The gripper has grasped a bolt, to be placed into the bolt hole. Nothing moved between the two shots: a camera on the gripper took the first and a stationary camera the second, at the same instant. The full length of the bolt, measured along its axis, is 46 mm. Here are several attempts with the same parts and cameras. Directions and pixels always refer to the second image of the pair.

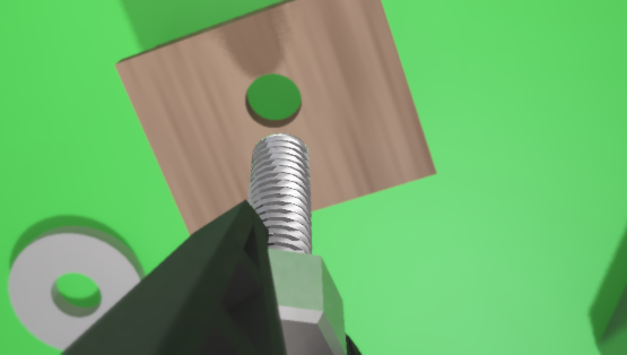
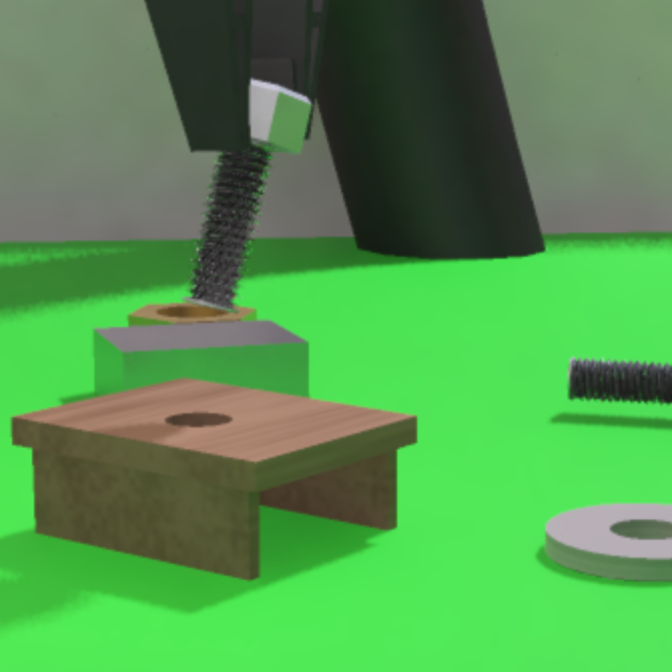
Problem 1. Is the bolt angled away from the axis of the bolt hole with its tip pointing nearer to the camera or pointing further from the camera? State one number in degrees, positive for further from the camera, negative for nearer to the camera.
-10
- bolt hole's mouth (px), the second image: (198, 419)
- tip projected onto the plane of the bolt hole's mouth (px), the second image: (211, 414)

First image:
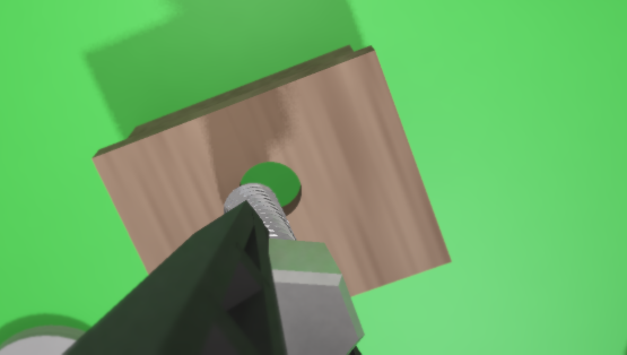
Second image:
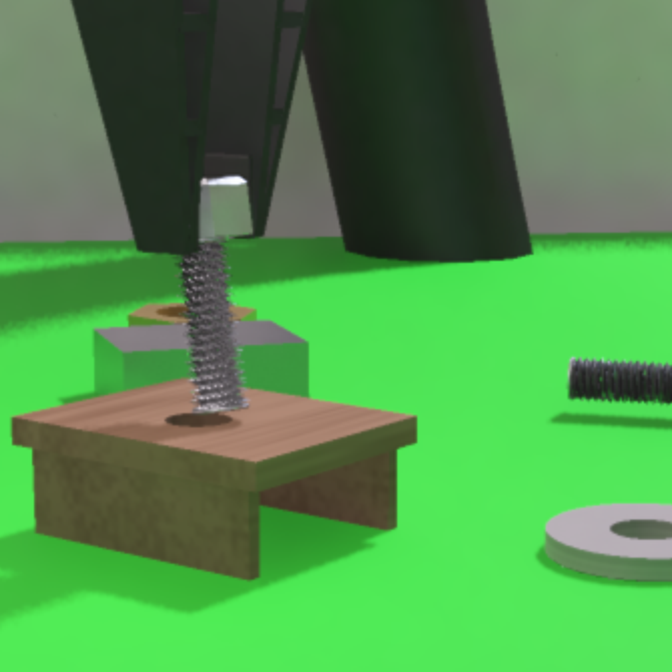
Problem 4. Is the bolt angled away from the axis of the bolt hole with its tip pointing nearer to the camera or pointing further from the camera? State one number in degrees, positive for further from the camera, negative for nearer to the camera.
-9
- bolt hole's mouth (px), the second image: (198, 419)
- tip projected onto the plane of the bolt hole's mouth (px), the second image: (221, 421)
